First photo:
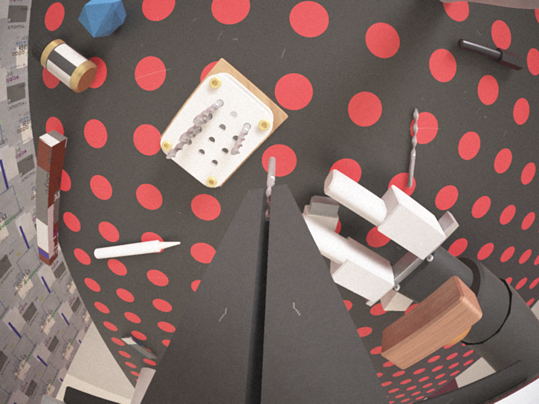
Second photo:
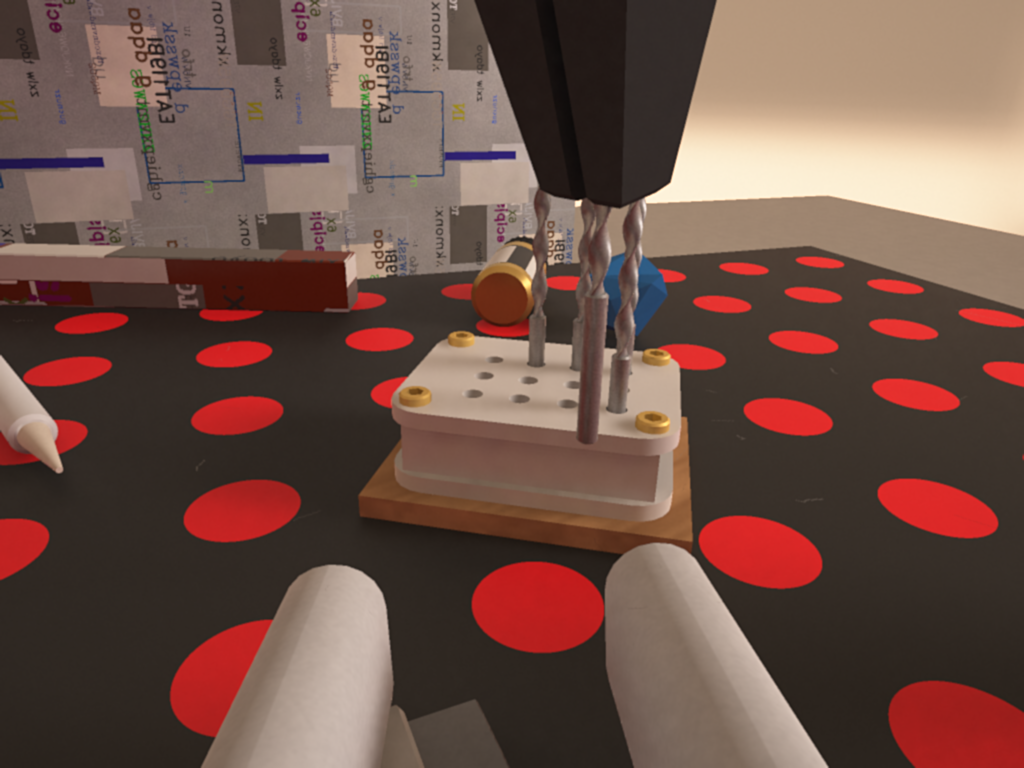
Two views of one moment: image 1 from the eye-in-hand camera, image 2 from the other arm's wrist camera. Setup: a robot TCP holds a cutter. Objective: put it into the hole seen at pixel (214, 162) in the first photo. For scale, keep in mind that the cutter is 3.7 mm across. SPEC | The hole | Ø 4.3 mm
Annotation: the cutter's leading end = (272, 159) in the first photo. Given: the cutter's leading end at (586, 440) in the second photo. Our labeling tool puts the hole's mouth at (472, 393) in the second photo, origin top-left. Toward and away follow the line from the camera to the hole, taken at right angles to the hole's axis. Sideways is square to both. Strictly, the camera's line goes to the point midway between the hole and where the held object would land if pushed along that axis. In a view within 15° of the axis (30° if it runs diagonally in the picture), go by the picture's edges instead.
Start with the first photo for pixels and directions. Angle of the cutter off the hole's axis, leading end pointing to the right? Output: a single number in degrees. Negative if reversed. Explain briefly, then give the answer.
Leading end at (272, 159)
50 mm back along its center line: (269, 206)
If it were straight, that would be at (268, 205)
The difference has a component of 1.2 px to the right
At about 2.52 px/mm, that's 1.2 / 2.52 = 0.5 mm
Its back end leans asin(0.5 / 50) = 1° that way, so its leading end points to the left
=> -1

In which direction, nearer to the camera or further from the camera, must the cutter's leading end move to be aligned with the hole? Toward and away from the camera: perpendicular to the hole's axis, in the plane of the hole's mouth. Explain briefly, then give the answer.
The first photo: leading end at (272, 159), hole at (214, 162)
The second photo: leading end at (586, 440), hole at (472, 393)
Let g be the gap along the axis, d the offset away from the first photo's camera, and s the offset to the right in the first photo
s ≈ 30.8 mm
In the first photo it looks -18.0 mm out along the axis: 0.43 g + 0.88 d - 0.2 s = -18.0
In the second photo it looks -8.0 mm out along the axis: 0.91 g - 0.06 d - 0.41 s = -8.0
Solving: g = 4.1 mm, d = -15.4 mm
=> Further

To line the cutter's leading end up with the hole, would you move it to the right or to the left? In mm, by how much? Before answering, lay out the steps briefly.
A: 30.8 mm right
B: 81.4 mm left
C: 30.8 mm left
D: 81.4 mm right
Leading end at (272, 159), hole at (214, 162)
Gap along the axis ≈ 4.0 mm
Pushed straight in, it lands at (272, 156)
Its miss has a component of 53.0 px to the right
Scale that way ≈ 1.72 px/mm
Offset = 53.0 / 1.72 = 30.8 mm
=> C

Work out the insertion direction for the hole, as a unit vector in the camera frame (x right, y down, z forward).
[0.04, -0.50, 0.86]

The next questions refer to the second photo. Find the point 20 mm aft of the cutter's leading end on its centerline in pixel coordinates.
(594, 330)

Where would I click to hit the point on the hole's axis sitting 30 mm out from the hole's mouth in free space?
(472, 251)

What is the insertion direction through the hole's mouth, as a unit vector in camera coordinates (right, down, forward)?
[-0.02, 0.92, 0.39]

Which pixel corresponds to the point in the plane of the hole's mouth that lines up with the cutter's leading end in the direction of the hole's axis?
(585, 460)

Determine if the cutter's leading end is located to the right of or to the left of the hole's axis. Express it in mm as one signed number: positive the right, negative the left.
21.8

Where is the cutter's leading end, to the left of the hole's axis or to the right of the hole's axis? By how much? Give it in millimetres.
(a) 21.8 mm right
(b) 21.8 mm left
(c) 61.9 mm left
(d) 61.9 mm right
a

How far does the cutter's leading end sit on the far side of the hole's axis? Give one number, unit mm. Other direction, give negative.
-26.6

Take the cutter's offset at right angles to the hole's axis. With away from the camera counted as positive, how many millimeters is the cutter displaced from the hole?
-26.6 mm
